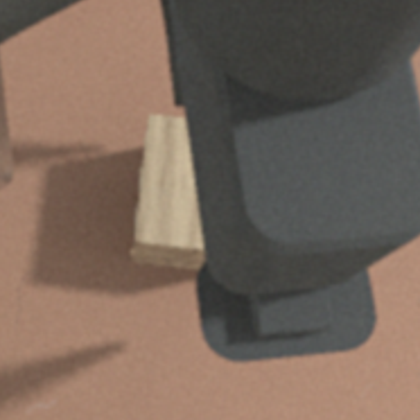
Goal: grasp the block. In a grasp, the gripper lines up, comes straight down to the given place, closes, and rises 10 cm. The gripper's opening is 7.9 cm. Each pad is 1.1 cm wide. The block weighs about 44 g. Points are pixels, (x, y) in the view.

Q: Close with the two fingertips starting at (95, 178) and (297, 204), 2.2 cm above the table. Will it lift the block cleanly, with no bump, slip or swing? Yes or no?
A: Yes
